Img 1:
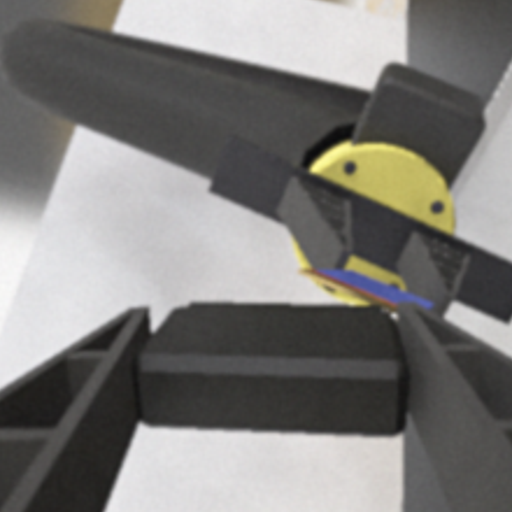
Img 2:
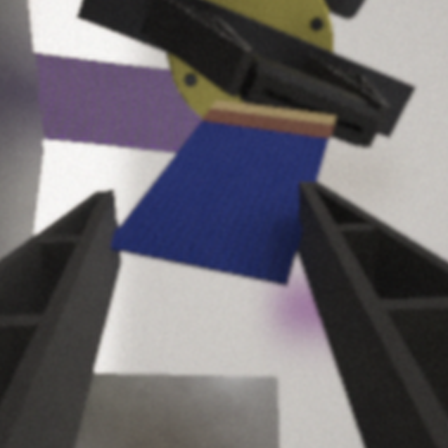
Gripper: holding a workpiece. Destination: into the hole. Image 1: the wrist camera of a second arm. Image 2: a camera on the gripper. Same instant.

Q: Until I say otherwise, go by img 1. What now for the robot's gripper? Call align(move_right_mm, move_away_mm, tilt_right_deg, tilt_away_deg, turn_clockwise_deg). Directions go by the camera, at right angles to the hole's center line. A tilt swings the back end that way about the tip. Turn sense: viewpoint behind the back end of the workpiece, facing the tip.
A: align(-11.5, 0.2, -14, -16, 19)
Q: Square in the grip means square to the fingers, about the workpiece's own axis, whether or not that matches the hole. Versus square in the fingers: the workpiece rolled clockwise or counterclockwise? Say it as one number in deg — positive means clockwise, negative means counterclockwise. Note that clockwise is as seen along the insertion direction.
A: +3
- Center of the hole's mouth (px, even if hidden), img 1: (284, 324)
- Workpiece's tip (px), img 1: (355, 295)
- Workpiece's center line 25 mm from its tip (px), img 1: (376, 290)
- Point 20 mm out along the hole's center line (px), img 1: (293, 284)
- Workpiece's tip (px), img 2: (274, 110)
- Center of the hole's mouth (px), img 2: (313, 111)
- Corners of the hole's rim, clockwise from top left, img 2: (265, 88), (362, 128), (360, 133), (262, 94)
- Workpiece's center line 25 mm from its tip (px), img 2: (243, 168)
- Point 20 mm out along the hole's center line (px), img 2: (333, 134)
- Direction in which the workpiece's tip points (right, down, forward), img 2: [0.29, -0.48, 0.83]
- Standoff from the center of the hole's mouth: 15.7 mm
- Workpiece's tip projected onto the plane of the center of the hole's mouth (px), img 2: (265, 94)
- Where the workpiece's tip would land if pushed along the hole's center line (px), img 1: (358, 328)
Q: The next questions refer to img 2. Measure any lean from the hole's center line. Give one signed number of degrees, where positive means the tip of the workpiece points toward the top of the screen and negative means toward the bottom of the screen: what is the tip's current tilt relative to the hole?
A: 10
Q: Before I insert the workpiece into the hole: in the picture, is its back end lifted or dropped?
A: Dropped
